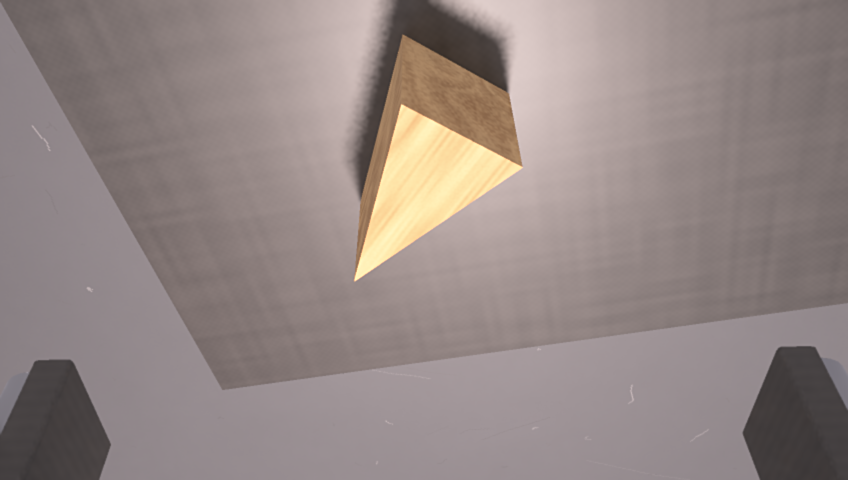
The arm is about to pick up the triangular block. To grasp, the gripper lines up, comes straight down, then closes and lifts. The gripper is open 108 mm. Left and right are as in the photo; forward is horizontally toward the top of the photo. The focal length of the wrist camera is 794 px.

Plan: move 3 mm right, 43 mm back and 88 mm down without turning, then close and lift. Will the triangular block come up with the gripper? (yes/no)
yes

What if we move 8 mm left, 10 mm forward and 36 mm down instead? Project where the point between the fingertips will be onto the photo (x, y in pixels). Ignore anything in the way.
(380, 212)

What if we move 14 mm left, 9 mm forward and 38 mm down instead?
(351, 209)

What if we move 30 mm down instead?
(423, 272)

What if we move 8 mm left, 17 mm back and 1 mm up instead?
(378, 466)
